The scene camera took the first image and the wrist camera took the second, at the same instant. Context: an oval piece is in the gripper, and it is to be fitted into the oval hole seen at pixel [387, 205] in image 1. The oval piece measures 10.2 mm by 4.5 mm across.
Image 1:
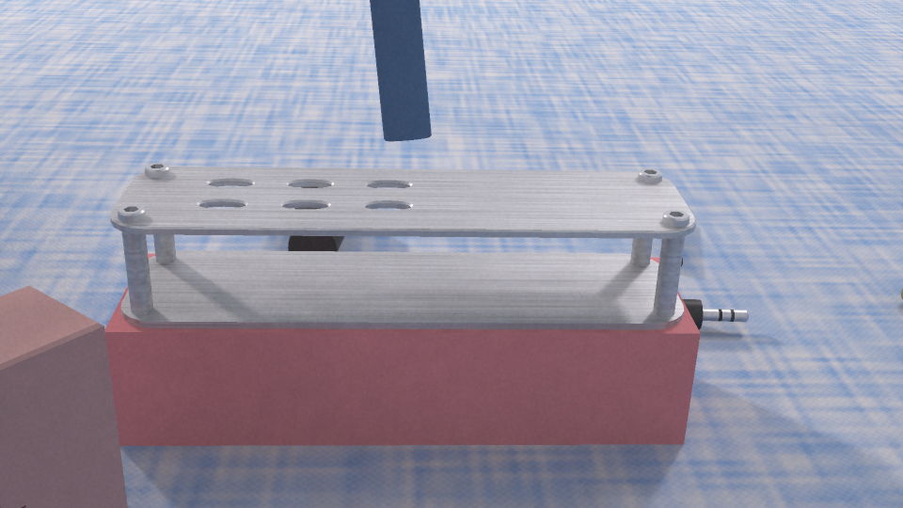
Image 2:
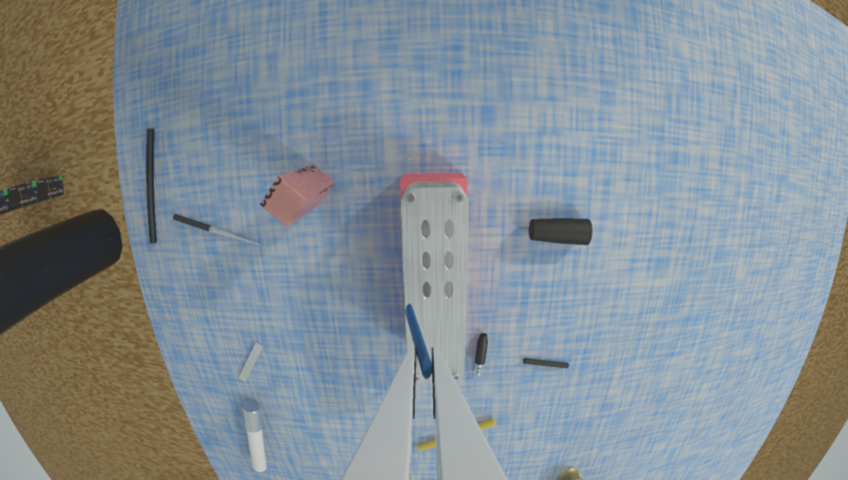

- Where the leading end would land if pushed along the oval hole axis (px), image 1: (406, 221)
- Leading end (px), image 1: (407, 138)
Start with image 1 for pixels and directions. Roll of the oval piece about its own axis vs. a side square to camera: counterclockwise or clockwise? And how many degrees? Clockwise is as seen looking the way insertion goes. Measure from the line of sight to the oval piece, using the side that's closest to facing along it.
2° clockwise
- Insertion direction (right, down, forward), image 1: [-0.03, 0.90, 0.43]
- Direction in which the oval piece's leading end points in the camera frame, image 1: [0.08, 0.96, 0.28]
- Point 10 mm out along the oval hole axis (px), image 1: (388, 164)
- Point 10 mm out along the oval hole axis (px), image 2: (426, 297)
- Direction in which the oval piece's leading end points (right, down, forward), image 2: [-0.15, -0.18, 0.97]
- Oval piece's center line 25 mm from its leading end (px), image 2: (415, 330)
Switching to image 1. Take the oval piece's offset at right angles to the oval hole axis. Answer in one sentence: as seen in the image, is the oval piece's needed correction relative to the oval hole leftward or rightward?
Its needed correction is leftward.
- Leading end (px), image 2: (409, 311)
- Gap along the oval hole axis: 19.2 mm
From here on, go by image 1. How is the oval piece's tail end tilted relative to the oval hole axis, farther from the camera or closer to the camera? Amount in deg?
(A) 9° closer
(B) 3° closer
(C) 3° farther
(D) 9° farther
D
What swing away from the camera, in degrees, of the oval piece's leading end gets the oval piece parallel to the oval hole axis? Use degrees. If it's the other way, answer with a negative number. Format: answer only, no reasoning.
9
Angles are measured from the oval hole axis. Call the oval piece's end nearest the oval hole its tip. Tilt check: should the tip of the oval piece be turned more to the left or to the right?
left
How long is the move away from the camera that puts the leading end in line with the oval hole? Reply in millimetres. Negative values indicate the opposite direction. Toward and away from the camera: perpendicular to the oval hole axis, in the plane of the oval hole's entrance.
9.4
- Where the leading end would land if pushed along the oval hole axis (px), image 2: (410, 296)
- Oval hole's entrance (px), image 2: (426, 290)
